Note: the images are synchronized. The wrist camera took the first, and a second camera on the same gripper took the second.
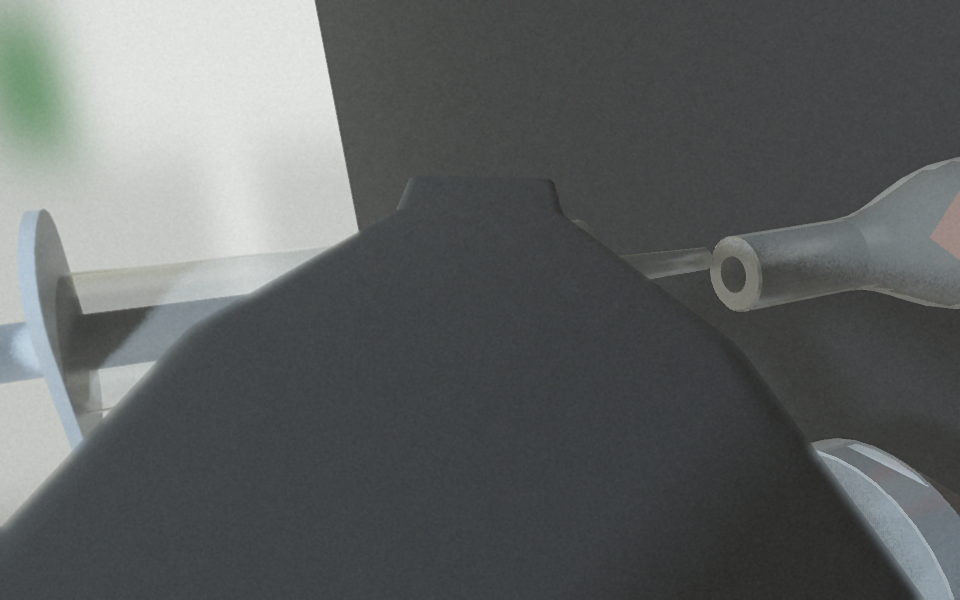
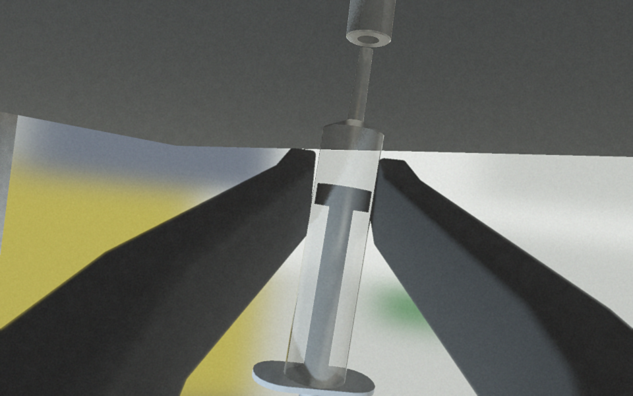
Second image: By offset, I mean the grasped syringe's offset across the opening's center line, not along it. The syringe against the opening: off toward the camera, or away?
away
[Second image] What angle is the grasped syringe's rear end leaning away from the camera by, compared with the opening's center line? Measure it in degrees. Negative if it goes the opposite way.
-1
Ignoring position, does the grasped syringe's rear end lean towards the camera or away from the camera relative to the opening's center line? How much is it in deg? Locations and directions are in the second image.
1 deg towards
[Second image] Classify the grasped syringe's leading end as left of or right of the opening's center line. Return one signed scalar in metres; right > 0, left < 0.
0.000
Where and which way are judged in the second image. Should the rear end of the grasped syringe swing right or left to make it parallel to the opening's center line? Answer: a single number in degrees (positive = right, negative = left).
+2
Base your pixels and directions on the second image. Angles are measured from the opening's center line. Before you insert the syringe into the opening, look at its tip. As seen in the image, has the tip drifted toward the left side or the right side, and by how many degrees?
The right side, 2 degrees
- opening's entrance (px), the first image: [733, 274]
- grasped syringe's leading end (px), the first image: [704, 258]
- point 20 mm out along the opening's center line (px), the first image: [625, 294]
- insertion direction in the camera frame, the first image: [0.94, -0.16, 0.31]
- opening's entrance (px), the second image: [368, 39]
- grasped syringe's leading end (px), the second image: [366, 49]
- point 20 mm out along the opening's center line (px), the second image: [359, 111]
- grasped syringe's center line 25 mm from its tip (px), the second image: [353, 134]
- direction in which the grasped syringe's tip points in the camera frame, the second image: [0.16, -0.99, 0.03]
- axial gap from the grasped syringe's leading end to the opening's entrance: 0.001 m
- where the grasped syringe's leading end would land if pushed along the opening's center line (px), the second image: [367, 47]
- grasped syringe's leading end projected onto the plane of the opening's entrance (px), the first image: [707, 258]
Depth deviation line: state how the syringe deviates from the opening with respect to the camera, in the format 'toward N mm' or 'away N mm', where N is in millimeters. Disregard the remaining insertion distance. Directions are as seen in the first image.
away 6 mm
